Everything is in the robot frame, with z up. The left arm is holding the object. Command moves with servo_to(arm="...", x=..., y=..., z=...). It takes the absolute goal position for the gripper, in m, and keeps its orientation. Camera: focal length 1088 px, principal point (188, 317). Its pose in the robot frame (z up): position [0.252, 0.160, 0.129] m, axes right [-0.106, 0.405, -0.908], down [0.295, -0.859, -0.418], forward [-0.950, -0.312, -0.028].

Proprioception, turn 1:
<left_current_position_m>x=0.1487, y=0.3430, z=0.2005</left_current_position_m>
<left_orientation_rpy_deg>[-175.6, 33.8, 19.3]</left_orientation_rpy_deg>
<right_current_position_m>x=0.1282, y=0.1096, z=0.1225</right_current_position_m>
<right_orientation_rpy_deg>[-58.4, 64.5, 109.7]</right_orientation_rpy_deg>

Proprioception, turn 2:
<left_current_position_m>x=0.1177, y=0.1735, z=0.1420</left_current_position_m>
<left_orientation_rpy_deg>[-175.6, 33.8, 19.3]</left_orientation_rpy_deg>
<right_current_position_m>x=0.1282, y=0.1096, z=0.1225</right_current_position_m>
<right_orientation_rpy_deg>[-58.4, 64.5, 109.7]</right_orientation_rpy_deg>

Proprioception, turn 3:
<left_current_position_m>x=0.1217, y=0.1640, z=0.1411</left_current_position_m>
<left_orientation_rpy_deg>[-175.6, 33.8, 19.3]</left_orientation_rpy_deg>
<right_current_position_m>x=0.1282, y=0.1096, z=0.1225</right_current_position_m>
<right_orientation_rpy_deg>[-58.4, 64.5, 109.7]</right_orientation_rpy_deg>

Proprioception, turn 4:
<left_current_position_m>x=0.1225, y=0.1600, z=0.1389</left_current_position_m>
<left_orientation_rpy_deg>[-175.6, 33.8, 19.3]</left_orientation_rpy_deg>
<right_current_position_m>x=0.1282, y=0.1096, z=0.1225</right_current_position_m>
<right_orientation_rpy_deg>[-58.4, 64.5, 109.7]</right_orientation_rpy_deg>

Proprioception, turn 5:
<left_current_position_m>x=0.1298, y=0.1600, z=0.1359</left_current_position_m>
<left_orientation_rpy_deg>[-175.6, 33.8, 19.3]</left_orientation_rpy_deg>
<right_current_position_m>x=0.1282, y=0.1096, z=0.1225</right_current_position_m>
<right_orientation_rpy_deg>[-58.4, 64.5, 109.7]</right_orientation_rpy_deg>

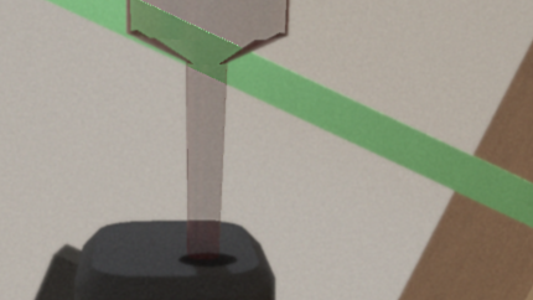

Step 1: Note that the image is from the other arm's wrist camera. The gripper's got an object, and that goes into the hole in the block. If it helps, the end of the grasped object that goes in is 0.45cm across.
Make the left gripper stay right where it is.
servo_to(arm="left", x=0.1298, y=0.1600, z=0.1359)

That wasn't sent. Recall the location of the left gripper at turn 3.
x=0.1217, y=0.1640, z=0.1411

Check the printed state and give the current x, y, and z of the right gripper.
x=0.1282, y=0.1096, z=0.1225

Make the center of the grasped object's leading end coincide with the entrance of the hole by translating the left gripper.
servo_to(arm="left", x=0.1311, y=0.1601, z=0.1352)
